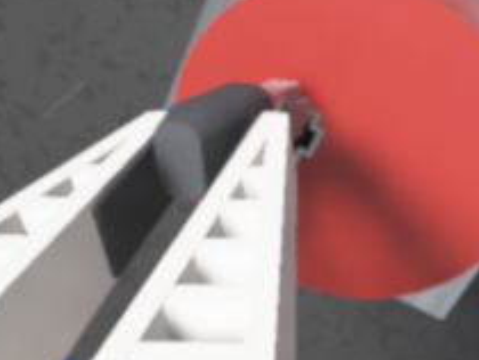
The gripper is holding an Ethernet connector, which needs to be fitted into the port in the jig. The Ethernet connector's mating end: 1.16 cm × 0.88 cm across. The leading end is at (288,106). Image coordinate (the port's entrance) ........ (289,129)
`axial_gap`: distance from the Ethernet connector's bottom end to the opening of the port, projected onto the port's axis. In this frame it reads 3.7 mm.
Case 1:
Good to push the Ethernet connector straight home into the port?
No. Swing the Ethernet connector's rear end 13° to the right and 7° toward the bottom of the picture, pivoting on its leading end. Roll it 30° clockwise, as seen from its rear end. Move the Ethernet connector 1.8 mm to the left and 7.3 mm toward the bottom of the picture. Then slide it straight in.
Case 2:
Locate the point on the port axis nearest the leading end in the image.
(284,136)
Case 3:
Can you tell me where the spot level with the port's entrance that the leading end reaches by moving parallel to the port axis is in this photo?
(293,100)
